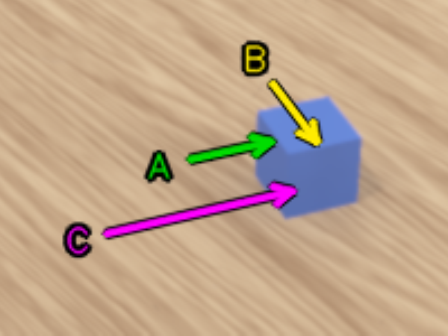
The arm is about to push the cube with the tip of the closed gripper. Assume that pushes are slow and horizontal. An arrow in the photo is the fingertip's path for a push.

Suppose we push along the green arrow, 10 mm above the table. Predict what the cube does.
It slides, and turns clockwise by about 30° (seen from above).
